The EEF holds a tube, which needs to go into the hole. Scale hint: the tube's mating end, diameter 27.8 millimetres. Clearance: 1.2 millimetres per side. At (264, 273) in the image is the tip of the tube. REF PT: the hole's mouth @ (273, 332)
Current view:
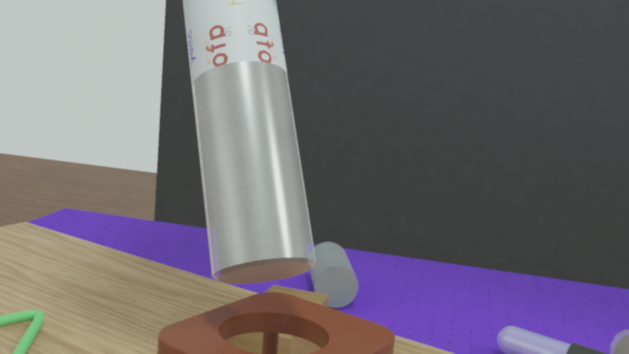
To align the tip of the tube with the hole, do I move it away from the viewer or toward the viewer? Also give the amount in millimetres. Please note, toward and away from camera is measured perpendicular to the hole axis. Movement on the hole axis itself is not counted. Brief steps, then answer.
Tip at (264, 273), hole at (273, 332)
Gap along the axis ≈ 16.9 mm
Pushed straight in, it lands at (260, 334)
Its miss has a component of 2.9 px toward the viewer
Scale that way ≈ 1.45 px/mm
Offset = 2.9 / 1.45 = 2.0 mm
Answer: Away, 2.0 mm
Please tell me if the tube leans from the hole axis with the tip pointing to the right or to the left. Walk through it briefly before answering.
Tip at (264, 273)
50 mm back along its center line: (242, 101)
If it were straight, that would be at (279, 85)
The difference has a component of 38.1 px to the left
At about 3.68 px/mm, that's 38.1 / 3.68 = 10.4 mm
Its top leans asin(10.4 / 50) = 12° that way, so its tip points to the right
Answer: Right
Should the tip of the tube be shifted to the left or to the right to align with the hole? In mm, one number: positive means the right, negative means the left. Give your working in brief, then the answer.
Tip at (264, 273), hole at (273, 332)
Gap along the axis ≈ 16.9 mm
Pushed straight in, it lands at (260, 334)
Its miss has a component of 13.4 px to the left
Scale that way ≈ 3.71 px/mm
Offset = 13.4 / 3.71 = 3.6 mm
Answer: +3.6
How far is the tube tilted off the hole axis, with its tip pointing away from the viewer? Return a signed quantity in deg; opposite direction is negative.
-28
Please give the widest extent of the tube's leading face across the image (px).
94 px
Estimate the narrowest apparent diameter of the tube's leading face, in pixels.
17 px
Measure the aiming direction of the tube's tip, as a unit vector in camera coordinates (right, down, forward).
[0.13, 0.93, -0.34]
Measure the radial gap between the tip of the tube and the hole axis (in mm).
4.1 mm
